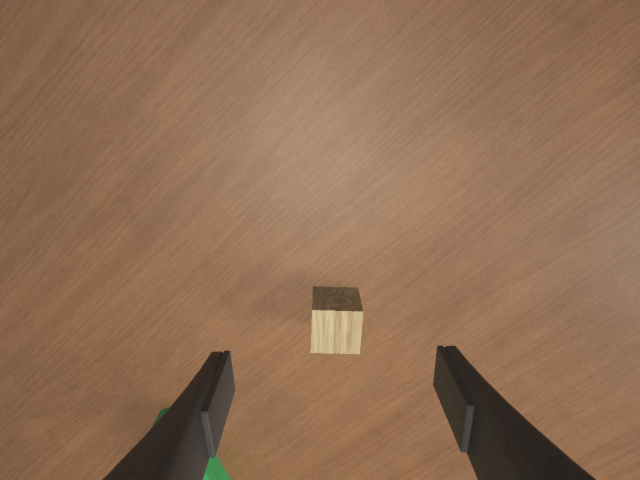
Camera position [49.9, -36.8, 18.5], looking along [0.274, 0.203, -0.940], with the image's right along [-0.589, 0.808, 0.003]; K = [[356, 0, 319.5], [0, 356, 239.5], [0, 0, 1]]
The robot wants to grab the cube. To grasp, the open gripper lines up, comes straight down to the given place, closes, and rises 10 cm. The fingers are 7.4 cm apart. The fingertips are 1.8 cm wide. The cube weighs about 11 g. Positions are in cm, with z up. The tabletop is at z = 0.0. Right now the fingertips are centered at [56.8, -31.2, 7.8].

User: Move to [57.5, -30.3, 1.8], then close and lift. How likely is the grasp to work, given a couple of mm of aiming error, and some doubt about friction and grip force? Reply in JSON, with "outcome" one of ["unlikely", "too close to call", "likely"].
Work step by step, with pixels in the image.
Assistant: Open fingertips: [266, 310] and [404, 306]
Their height above the table: 1.8 cm
Way in: clear.
The fingers overlap it by 0.8 cm from their tips.
Width at the pads: 2.6 cm
Once gripped, the pads press on it head-on.
Weight: about 11 g
Center of mass: [335, 318], 0.9 cm horizontally from the middle of where it's gripped
The pads can hold that.
Answer: {"outcome": "likely"}

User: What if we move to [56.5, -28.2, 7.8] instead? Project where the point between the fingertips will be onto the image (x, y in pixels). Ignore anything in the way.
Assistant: [401, 400]

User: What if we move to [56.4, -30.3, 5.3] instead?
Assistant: [353, 332]
